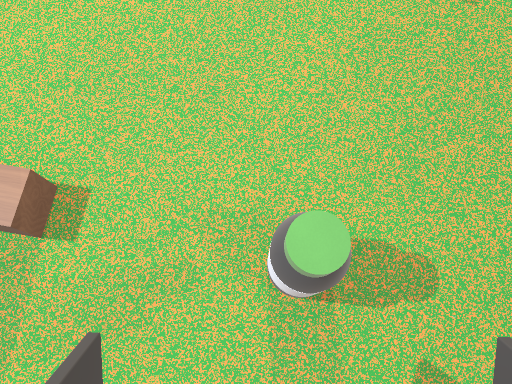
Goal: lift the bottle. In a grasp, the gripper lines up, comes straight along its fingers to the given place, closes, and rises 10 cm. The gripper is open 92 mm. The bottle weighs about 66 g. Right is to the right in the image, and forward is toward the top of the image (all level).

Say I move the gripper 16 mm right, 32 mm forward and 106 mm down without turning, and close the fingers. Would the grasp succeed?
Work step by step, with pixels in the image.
Open fingertips: (215, 274) and (399, 276)
Their height above the table: 53 mm
Way in: clear.
The fingers overlap it by 26 mm from their tips.
Width at the pads: 38 mm
Once gripped, the pads press on it about 10° from head-on.
Weight: about 66 g
Center of mass: (305, 256)
The pads can hold that.
Answer: Yes

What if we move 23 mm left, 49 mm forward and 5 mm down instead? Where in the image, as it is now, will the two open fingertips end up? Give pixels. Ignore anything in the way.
(44, 179) and (373, 182)

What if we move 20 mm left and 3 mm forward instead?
(20, 356) and (407, 361)
